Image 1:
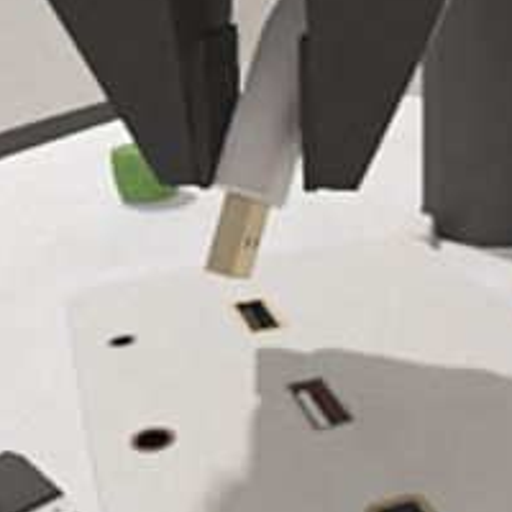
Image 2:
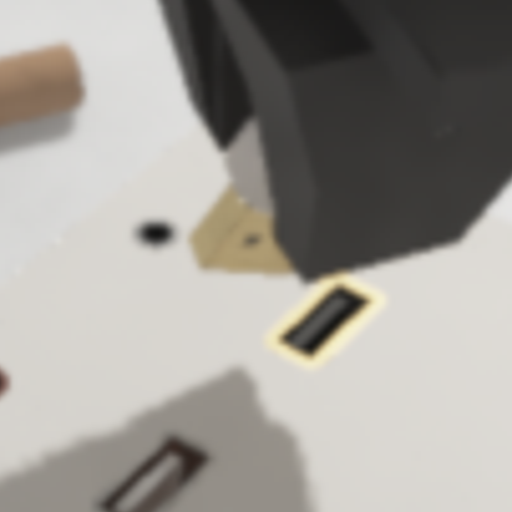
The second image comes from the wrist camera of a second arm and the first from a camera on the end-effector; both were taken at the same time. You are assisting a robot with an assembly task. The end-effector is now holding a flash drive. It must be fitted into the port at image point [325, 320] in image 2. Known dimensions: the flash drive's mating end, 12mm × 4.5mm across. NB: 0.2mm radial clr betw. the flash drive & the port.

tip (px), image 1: (227,275)
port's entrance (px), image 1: (256,315)
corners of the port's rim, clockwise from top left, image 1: (233,303), (260,298), (281,327), (252,333)
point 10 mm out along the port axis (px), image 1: (252,259)
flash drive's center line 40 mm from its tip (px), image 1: (303,26)
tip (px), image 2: (238,258)
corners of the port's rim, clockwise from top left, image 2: (273,341), (338,280), (376,299), (311,361)
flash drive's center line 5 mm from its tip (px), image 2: (262,228)
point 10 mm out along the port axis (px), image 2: (331,250)
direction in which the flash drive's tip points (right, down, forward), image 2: [-0.48, 0.64, 0.60]
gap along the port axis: 11 mm
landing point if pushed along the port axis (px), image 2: (234,338)
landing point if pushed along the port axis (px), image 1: (234,343)
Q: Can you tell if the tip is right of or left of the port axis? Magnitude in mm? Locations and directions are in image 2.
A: left, 10 mm
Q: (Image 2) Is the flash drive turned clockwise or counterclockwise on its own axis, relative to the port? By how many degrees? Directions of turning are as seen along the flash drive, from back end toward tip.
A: clockwise, 32°
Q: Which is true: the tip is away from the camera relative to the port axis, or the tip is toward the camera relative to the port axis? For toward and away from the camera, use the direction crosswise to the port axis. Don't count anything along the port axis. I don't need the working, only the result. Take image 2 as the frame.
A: toward
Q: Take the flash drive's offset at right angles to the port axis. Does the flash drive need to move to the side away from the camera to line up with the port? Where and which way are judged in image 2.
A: Yes
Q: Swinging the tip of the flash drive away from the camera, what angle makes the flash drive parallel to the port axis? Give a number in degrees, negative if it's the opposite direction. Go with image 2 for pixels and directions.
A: -3
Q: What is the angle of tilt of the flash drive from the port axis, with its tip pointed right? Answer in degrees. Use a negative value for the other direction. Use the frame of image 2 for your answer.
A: -27
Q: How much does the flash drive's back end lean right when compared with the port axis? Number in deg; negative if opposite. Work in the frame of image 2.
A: 27
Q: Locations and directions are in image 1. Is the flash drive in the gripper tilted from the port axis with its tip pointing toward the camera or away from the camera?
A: toward
